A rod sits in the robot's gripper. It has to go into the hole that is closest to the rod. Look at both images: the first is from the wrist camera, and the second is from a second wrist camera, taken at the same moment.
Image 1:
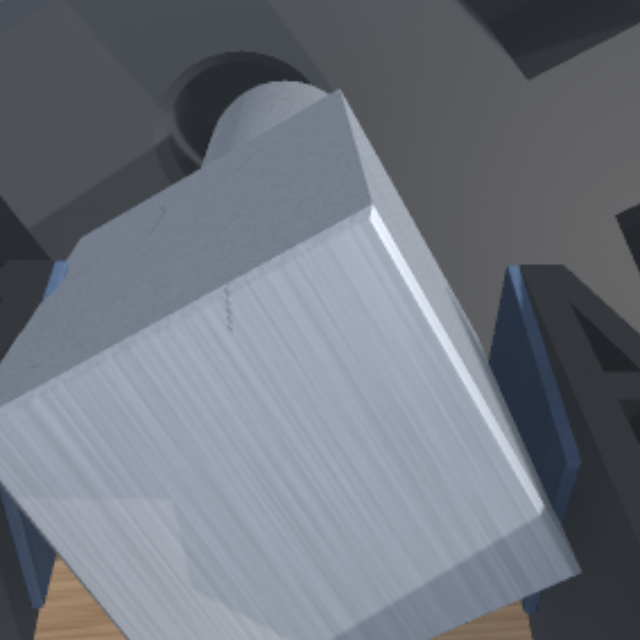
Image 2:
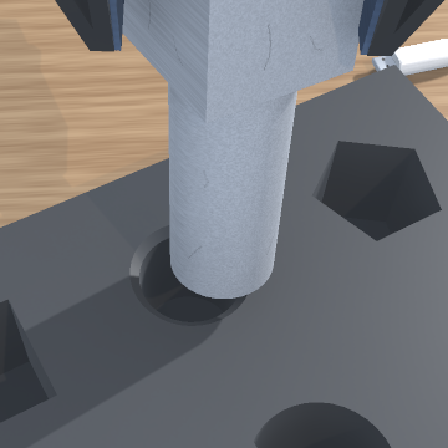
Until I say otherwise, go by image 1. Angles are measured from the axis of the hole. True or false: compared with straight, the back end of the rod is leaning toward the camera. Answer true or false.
true

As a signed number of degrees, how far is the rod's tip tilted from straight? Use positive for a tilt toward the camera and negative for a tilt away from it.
-9°

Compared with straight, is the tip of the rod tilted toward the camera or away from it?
The tip is tilted 9° away from the camera.

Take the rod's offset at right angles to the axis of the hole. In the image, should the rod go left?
Yes
